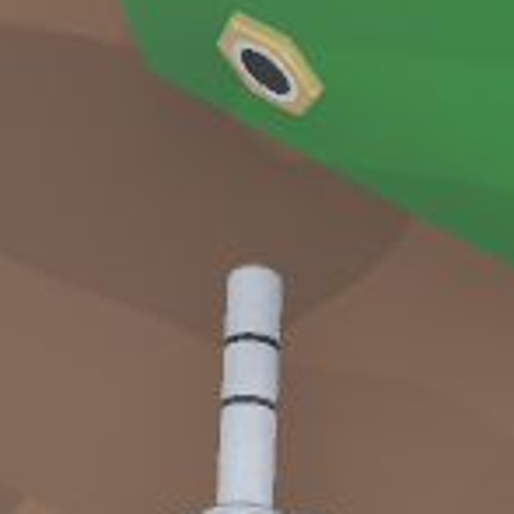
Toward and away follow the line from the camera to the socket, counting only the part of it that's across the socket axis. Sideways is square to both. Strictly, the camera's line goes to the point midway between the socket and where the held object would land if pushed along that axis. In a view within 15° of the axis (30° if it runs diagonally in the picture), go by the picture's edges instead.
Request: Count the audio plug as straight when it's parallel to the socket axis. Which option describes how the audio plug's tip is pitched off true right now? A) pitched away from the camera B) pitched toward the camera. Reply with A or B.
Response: A

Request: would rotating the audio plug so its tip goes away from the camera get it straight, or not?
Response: no

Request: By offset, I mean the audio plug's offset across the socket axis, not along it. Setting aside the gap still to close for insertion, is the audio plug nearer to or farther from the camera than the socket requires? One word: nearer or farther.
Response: farther

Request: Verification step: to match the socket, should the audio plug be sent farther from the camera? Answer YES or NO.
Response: NO

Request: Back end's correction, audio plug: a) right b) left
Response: b

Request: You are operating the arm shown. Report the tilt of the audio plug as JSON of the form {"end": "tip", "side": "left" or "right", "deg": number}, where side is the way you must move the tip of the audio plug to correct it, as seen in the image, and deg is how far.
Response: {"end": "tip", "side": "right", "deg": 27.8}

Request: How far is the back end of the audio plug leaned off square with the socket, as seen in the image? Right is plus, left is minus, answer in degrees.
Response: 27.8°

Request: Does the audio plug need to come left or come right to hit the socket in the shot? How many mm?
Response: Left, 11.8 mm

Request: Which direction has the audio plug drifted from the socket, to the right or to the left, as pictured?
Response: It has drifted to the right.

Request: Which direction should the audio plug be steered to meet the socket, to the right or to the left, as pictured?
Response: It should be steered to the left.
